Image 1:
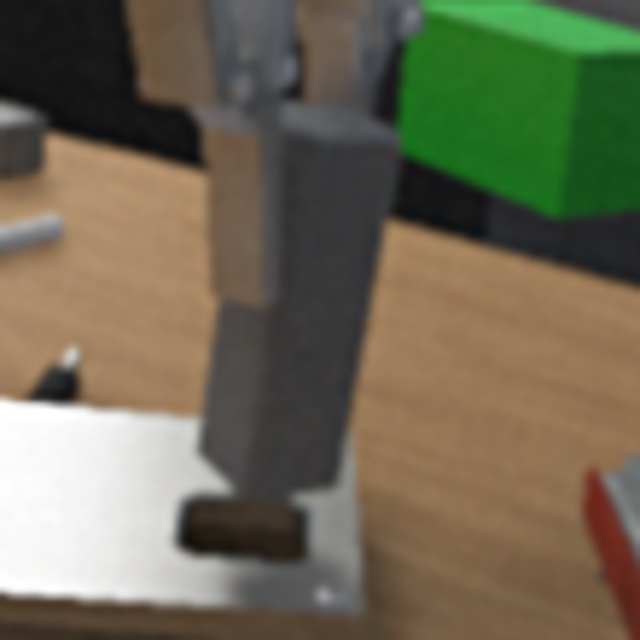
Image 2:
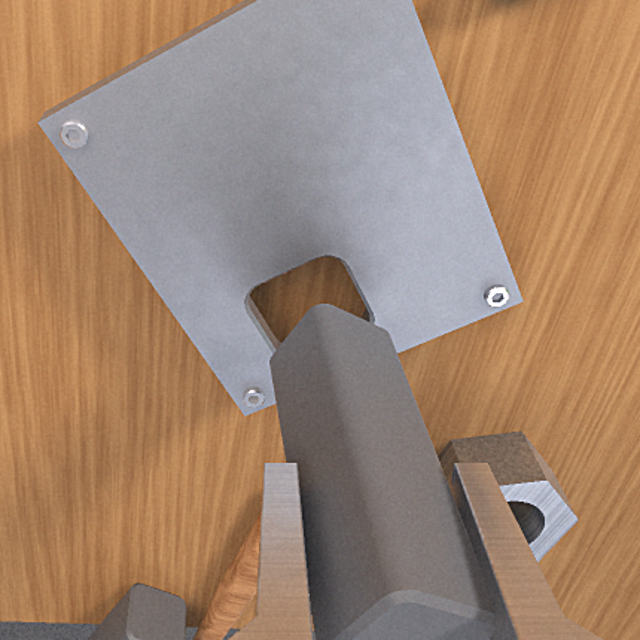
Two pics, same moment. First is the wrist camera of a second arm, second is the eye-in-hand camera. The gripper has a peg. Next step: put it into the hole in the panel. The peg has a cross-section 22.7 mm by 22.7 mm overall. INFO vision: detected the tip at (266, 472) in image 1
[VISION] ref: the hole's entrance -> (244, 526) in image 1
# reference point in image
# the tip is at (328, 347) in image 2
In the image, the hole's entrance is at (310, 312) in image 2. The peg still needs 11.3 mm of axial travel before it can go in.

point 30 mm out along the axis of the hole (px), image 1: (254, 386)
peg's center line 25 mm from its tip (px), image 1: (285, 353)
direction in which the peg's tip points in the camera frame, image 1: [-0.14, 0.91, 0.39]
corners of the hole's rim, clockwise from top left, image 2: (240, 295), (337, 252), (377, 329), (286, 367)
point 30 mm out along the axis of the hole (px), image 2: (326, 393)
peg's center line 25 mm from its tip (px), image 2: (350, 426)
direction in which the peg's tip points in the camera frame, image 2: [-0.08, -0.58, 0.81]
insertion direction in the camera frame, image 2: [-0.03, -0.53, 0.85]
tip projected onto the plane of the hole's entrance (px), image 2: (322, 320)
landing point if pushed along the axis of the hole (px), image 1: (262, 523)
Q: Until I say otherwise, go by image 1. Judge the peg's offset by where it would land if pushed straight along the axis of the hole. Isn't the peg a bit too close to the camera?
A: No
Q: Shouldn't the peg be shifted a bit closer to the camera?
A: Yes
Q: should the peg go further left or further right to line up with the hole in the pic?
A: further left
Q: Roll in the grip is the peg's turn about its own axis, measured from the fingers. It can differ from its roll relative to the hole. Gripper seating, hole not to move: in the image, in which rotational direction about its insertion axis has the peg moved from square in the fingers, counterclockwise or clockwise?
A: Clockwise
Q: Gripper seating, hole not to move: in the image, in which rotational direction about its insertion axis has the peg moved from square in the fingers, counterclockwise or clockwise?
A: Clockwise
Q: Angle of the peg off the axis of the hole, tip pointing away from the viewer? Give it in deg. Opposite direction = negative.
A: -1.0
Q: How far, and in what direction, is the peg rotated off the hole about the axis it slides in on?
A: 31.3 degrees counterclockwise
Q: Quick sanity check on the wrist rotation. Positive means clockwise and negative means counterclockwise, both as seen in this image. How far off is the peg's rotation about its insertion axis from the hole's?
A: -31.3°
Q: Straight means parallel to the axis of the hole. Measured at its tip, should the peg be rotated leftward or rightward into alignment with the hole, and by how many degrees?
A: Rightward, 4.6°
